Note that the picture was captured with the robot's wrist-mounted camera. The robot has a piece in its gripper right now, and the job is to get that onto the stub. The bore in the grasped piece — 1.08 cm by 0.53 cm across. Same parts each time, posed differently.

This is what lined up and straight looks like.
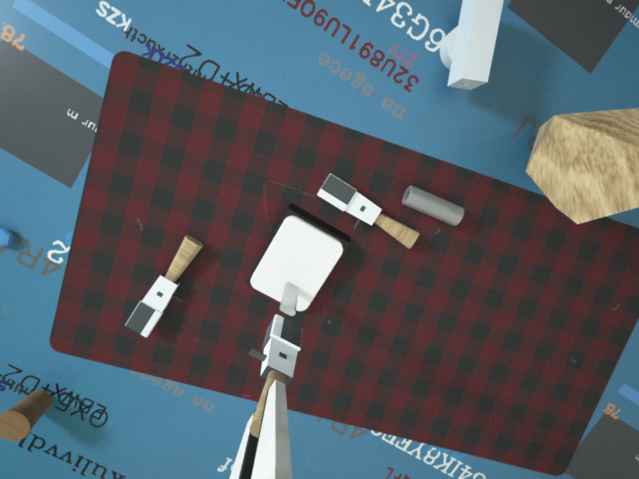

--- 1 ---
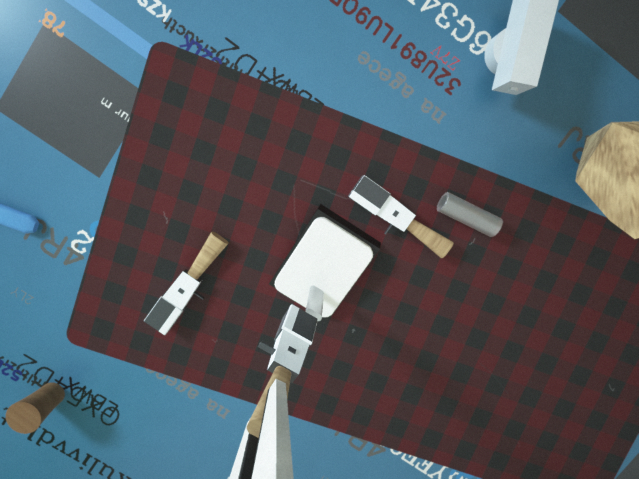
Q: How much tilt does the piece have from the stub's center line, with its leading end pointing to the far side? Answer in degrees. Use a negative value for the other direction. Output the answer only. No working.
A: -8
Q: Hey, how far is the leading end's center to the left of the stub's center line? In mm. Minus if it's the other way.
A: 6.7
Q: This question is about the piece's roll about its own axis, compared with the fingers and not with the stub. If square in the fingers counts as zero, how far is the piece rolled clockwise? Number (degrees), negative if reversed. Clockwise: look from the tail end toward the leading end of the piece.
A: 0
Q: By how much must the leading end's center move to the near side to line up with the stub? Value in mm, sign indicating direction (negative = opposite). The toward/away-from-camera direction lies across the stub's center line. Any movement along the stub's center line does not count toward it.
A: -2.3
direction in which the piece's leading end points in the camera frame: [0.13, -0.37, 0.92]
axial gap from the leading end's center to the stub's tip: 11.0 mm

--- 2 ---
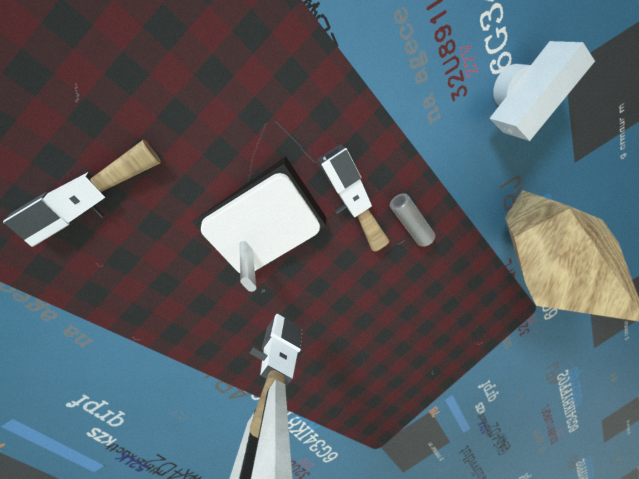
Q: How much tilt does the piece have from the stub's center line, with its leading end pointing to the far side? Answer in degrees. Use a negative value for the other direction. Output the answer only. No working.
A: 16
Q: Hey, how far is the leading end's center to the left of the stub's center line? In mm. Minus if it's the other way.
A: -15.6
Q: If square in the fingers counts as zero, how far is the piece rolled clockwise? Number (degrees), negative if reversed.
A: 3
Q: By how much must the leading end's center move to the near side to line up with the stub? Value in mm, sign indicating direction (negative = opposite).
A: 28.3
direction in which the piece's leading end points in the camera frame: [0.00, -0.29, 0.96]
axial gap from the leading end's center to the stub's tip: 4.9 mm

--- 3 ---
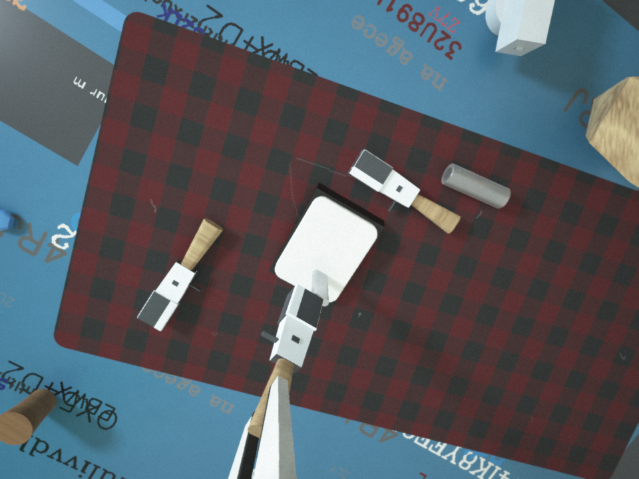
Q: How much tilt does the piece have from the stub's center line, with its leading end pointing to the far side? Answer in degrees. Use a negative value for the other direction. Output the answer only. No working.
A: -19
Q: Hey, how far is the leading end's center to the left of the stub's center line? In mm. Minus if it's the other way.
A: 7.5
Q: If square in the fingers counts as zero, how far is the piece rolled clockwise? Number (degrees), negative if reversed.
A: 3
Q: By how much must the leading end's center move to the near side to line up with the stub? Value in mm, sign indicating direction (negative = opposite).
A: -3.4
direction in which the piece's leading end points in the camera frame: [0.18, -0.57, 0.80]
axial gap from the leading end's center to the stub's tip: 4.4 mm

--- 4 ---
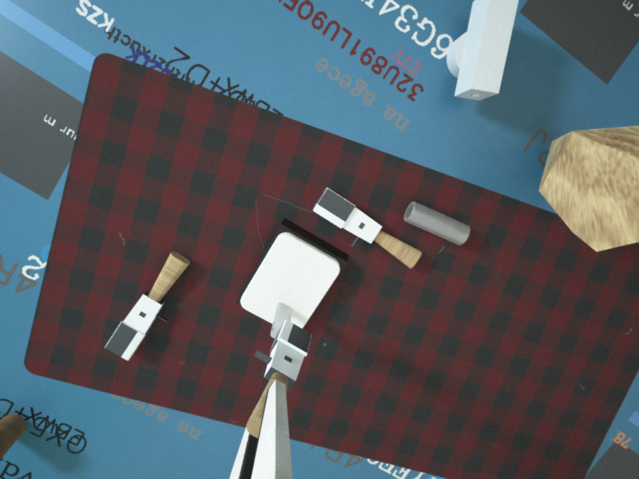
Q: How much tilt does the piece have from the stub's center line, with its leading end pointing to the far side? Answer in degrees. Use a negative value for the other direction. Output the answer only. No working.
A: 2
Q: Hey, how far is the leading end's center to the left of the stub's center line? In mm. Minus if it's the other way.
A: -7.7
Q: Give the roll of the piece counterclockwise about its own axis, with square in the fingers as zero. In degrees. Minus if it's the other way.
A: 0
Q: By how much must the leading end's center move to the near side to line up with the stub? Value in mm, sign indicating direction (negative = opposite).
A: -3.5
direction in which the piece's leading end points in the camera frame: [0.09, -0.24, 0.97]
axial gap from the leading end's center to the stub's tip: 1.1 mm

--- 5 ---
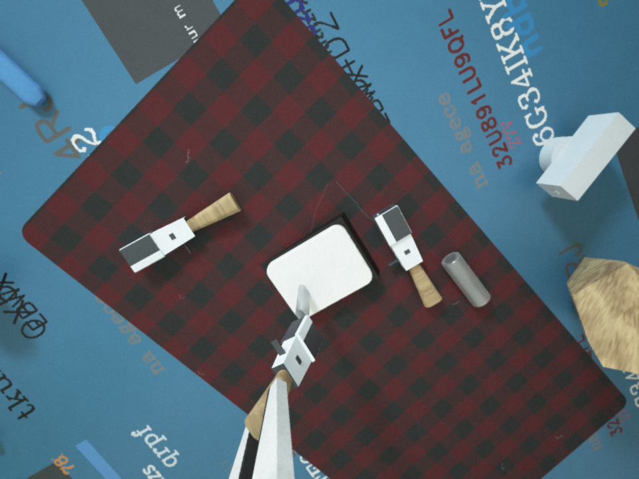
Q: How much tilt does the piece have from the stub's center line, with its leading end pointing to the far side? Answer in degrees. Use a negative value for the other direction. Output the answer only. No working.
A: 1
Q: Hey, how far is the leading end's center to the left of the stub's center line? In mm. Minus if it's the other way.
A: -3.4
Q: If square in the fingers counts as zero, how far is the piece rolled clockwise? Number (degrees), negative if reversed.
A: 28
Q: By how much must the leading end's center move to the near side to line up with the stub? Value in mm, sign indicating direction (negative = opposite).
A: 3.2
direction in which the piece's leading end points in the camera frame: [0.21, -0.26, 0.94]
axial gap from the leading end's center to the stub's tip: 8.4 mm

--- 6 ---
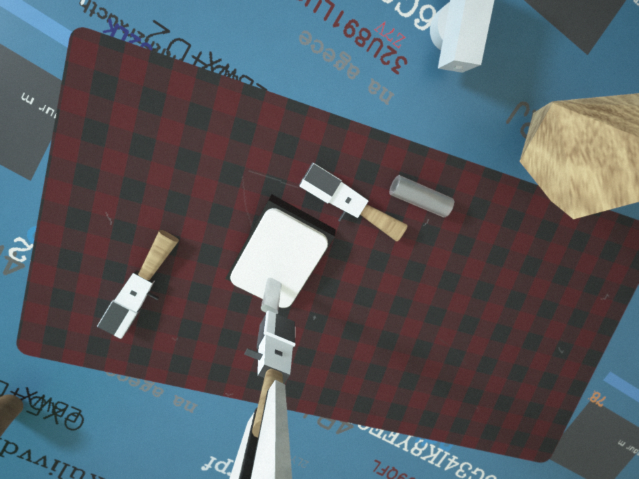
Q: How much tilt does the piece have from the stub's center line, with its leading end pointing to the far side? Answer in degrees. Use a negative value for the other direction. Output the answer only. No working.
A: 1
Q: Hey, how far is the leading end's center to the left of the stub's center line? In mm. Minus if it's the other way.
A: -5.2
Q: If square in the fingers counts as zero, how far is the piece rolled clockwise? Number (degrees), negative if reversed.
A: -2
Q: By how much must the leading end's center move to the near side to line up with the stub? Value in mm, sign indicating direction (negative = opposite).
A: 1.7
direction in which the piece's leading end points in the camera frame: [-0.07, -0.33, 0.94]
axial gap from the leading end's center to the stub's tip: 9.5 mm
